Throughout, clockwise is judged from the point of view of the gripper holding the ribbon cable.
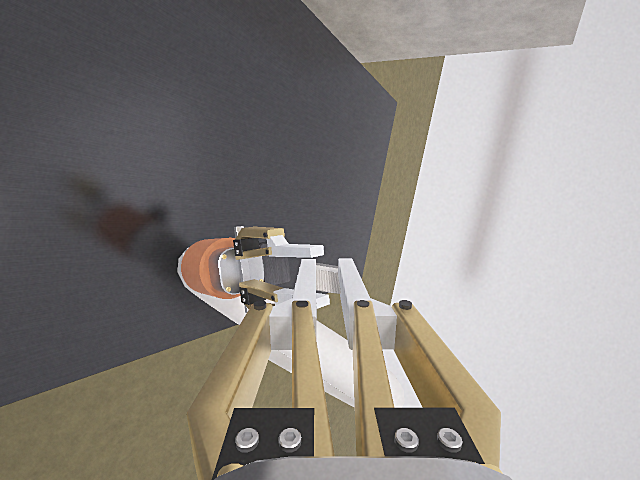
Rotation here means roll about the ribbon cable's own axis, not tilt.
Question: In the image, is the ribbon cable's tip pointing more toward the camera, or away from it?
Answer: Away
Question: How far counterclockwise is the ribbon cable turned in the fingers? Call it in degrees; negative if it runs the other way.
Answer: -10
